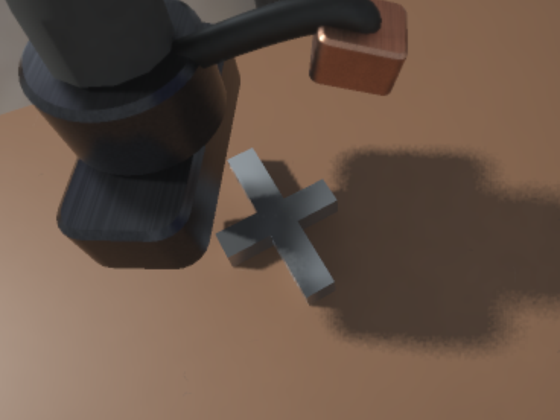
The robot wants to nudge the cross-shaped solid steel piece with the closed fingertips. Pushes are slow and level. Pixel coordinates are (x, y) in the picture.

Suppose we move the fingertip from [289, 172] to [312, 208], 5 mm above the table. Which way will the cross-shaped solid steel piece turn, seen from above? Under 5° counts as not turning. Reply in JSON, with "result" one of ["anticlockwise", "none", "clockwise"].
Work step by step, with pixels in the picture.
In the picture, it goes mostly down.
The center of mass is at [278, 222].
The push's line passes right of the center of mass.
Pushing down, right of the center of mass, turns it clockwise.
Answer: {"result": "clockwise"}
